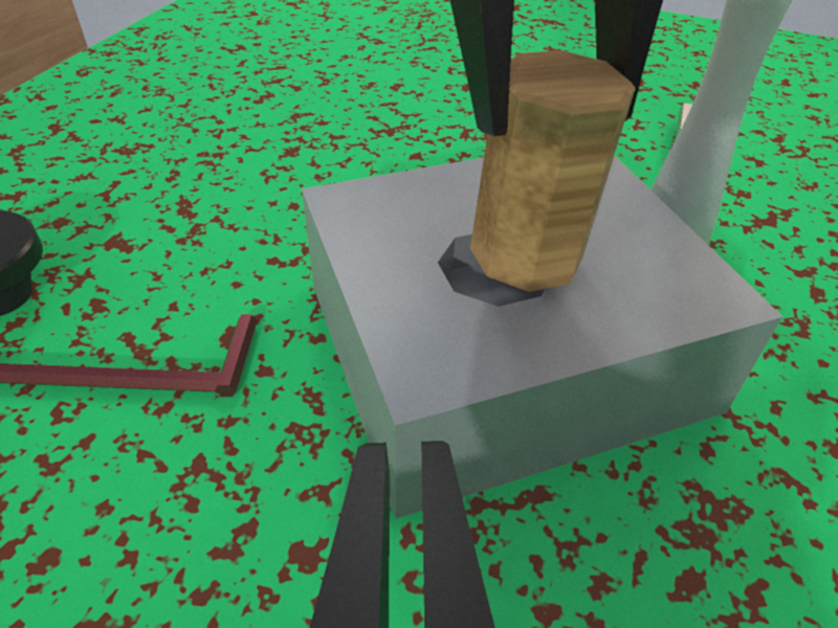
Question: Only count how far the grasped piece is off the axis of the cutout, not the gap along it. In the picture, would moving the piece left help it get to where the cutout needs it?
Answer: Yes
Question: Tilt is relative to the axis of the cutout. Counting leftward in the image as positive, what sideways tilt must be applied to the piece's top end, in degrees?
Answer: 2°
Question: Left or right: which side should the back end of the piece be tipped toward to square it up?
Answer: Left
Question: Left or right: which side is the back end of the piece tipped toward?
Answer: Right
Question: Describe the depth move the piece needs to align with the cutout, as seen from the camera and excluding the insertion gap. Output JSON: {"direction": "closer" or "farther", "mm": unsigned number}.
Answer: {"direction": "closer", "mm": 3.4}
